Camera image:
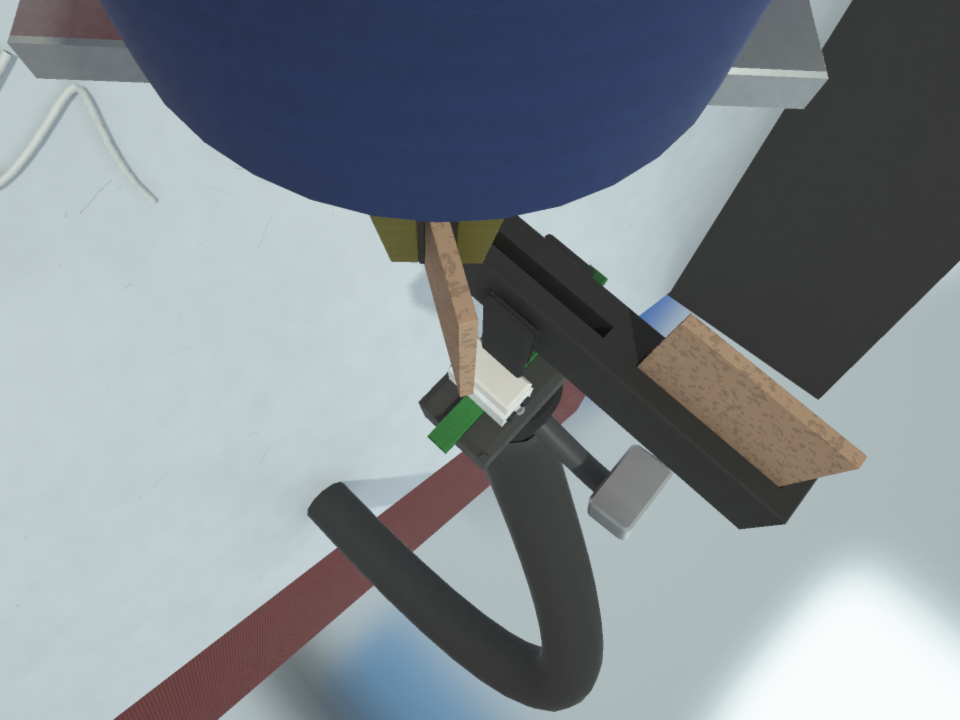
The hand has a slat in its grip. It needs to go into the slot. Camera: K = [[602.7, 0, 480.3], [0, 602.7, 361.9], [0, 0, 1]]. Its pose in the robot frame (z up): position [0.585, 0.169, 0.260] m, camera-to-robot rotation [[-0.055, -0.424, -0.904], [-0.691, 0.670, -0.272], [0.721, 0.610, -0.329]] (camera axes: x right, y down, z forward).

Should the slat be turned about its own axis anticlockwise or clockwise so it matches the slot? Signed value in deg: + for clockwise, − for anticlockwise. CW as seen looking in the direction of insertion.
-32.0

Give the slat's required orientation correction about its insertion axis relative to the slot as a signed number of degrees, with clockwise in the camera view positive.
-32.0°

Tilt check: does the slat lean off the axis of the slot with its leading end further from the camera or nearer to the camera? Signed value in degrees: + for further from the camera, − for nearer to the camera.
1.7

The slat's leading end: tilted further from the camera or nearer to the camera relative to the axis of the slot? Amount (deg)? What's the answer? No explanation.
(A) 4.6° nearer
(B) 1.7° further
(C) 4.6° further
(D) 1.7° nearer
B

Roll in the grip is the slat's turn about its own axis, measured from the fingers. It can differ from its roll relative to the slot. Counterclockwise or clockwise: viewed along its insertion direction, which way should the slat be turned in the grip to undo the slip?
It should be turned clockwise in the grip.

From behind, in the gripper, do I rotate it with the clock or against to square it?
with

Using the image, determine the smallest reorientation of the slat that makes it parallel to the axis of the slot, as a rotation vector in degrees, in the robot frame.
[0, -1, -2]

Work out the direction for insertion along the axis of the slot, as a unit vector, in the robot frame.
[-0.99, 0.00, -0.17]

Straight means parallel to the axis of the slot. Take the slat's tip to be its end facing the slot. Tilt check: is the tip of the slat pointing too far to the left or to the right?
right

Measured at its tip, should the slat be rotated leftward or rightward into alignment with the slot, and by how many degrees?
Leftward, 1.9°

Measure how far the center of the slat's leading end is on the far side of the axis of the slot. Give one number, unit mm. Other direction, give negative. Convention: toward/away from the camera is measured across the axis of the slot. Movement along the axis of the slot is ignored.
-19.4

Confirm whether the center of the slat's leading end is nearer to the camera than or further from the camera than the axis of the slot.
nearer

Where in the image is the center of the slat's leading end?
(443, 310)

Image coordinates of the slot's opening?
(542, 277)

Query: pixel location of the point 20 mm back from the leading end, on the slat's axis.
(440, 279)

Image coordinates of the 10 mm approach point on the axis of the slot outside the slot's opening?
(548, 260)

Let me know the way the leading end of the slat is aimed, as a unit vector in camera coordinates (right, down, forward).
[-0.03, 0.29, 0.96]

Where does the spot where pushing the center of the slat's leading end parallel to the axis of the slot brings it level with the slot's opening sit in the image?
(443, 320)

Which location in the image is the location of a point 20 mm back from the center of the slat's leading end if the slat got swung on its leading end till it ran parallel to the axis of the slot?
(444, 277)
